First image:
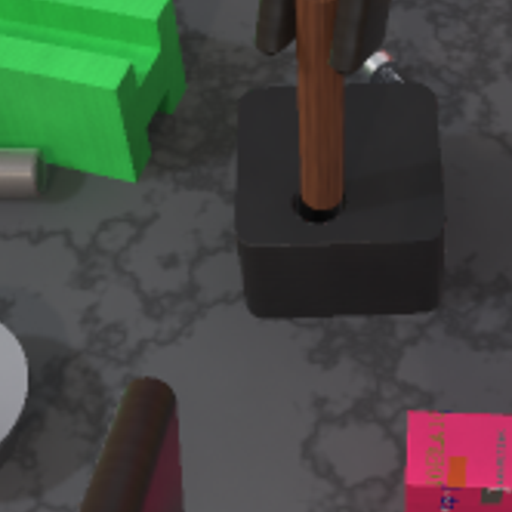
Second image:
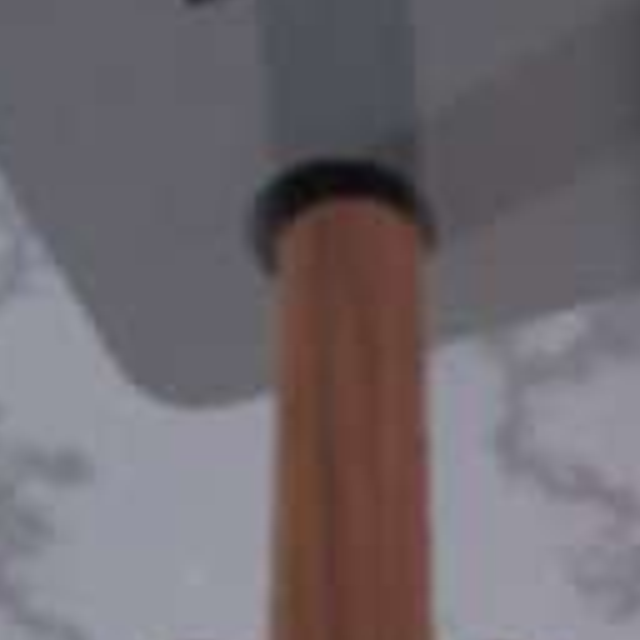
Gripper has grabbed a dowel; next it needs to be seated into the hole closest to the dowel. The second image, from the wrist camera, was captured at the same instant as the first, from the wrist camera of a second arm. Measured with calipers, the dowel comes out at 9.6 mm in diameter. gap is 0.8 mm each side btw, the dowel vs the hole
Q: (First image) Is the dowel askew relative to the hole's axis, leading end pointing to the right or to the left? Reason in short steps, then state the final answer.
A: Leading end at (322, 193)
50 mm back along its center line: (320, 39)
If it were straight, that would be at (313, 37)
The difference has a component of 6.9 px to the right
At about 4.97 px/mm, that's 6.9 / 4.97 = 1.4 mm
Its back end leans asin(1.4 / 50) = 2° that way, so its leading end points to the left
Answer: left
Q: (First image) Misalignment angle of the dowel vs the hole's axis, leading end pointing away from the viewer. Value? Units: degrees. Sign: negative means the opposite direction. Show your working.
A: Leading end at (322, 193)
50 mm back along its center line: (320, 39)
If it were straight, that would be at (313, 37)
The difference has a component of 2.4 px toward the viewer
At about 3.44 px/mm, that's 2.4 / 3.44 = 0.7 mm
Its back end leans asin(0.7 / 50) = 1° that way, so its leading end points away from the viewer
Answer: +1
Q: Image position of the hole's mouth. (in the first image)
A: (318, 202)
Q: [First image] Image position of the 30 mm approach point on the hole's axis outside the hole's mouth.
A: (313, 114)
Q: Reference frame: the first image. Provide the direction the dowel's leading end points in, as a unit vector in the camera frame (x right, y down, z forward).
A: [-0.04, 0.52, 0.85]
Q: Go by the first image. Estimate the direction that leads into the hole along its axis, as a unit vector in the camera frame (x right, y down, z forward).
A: [-0.01, 0.53, 0.85]
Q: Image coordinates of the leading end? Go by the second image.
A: (351, 257)
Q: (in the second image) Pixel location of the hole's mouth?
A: (340, 230)
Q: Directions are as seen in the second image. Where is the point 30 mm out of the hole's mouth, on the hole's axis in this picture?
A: (323, 542)
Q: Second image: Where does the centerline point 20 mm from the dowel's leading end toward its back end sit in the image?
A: (351, 461)
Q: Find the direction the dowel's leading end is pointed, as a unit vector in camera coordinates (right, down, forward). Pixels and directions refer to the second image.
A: [-0.01, -0.72, 0.70]
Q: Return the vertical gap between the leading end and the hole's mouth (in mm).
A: 3.2
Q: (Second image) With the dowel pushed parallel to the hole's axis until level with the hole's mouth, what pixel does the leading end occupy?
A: (353, 227)
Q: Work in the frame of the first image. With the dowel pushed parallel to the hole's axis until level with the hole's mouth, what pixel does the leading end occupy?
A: (322, 202)
